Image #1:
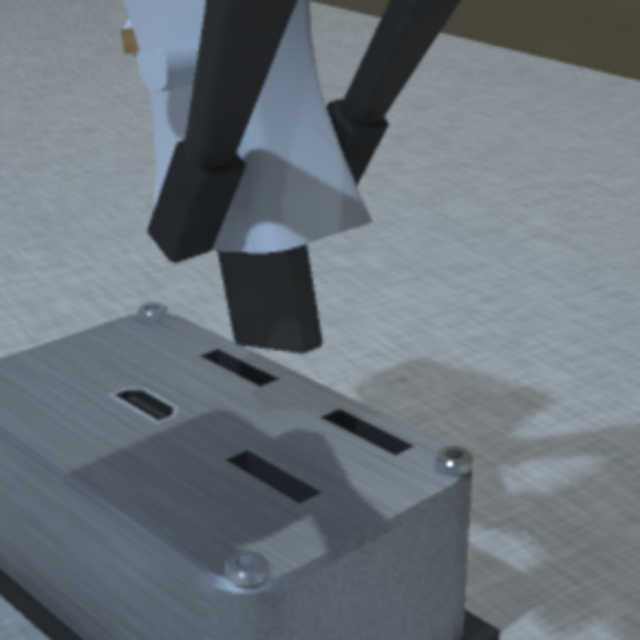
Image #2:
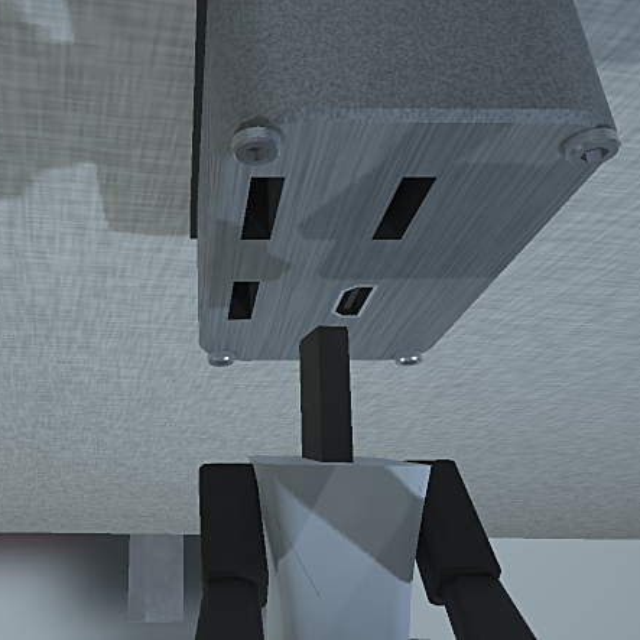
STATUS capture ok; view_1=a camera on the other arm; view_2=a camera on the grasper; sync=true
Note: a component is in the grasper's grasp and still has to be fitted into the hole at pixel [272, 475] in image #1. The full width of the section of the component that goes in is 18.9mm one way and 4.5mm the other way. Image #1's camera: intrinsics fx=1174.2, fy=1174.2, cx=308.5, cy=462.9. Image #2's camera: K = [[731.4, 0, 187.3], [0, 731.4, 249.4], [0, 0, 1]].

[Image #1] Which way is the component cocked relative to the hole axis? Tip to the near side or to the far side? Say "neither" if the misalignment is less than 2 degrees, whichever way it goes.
Near side
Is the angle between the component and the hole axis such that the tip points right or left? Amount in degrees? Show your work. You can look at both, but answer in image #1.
Tip at [278, 346]
30 mm back along its center line: [247, 170]
If it were straight, that would be at [271, 175]
The difference has a component of 24.6 px left
At about 6.17 px/mm, that's 24.6 / 6.17 = 4.0 mm
Its tail end leans asin(4.0 / 30) = 8° that way, so its tip points right
Answer: 8 degrees right
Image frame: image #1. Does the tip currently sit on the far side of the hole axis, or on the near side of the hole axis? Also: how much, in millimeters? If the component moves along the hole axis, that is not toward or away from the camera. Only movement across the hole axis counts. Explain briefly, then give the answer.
Image #1: tip at [278, 346], hole at [272, 475]
Image #2: tip at [321, 333], hole at [401, 210]
Let g be the gap along the axis, d the offset away from image #1's camera, and s the offset to the right in image #1
s ≈ 1.8 mm
In image #1 it looks 22.4 mm out along the axis: 0.86 g + 0.52 d = 22.4
In image #2 it looks -15.2 mm across the axis (right is positive): -0.86 d - 0.51 s = -15.2
Solving: g = 16.0 mm, d = 16.6 mm
Answer: 16.6 mm to the far side
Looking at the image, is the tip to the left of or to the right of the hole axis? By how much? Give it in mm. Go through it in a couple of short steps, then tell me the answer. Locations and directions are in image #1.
Tip at [278, 346], hole at [272, 475]
Gap along the axis ≈ 16.1 mm
Pushed straight in, it lands at [281, 427]
Its miss has a component of 10.6 px right
Scale that way ≈ 5.75 px/mm
Offset = 10.6 / 5.75 = 1.8 mm
Answer: 1.8 mm right
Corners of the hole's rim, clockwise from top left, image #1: [224, 459], [247, 449], [322, 492], [299, 504]
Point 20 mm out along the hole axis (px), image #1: [267, 368]
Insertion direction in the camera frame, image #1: [0.02, 0.86, 0.51]
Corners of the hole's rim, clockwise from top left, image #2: [403, 177], [437, 177], [400, 239], [371, 239]
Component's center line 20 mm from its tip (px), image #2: [325, 463]
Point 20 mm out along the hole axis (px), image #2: [421, 330]
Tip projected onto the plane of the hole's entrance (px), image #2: [313, 245]
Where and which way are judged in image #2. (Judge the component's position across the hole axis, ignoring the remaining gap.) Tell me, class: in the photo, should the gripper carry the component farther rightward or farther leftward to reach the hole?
It should carry it farther rightward.
